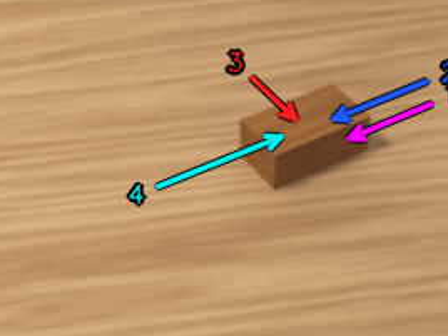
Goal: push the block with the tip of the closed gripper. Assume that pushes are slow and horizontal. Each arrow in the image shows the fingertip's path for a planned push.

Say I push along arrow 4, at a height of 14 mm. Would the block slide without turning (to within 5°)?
Yes
